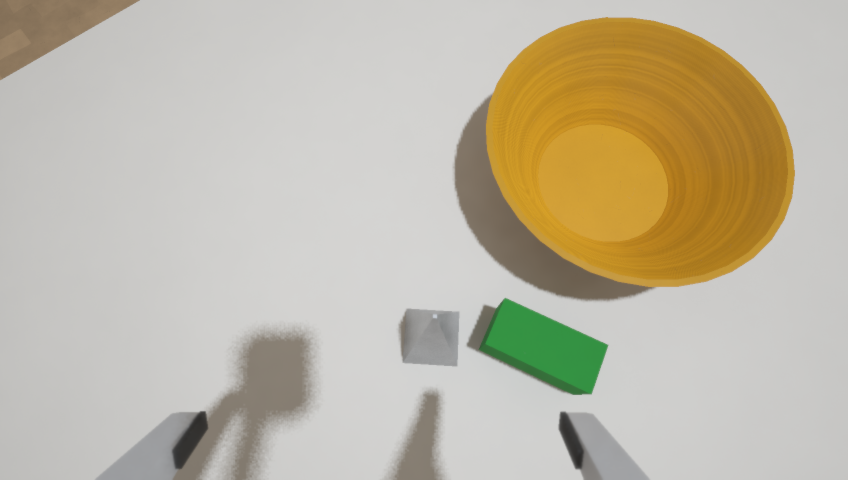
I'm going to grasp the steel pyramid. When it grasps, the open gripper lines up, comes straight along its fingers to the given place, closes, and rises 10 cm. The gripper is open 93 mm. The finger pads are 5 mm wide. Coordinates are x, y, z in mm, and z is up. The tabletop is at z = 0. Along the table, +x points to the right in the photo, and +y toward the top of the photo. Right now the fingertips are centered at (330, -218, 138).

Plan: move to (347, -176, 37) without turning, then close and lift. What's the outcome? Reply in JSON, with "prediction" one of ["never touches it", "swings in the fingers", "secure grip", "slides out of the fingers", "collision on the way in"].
{"prediction": "secure grip"}

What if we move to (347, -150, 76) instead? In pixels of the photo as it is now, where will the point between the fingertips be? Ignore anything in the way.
(437, 247)

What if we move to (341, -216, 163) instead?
(424, 414)

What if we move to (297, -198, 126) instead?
(277, 344)

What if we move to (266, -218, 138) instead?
(140, 419)
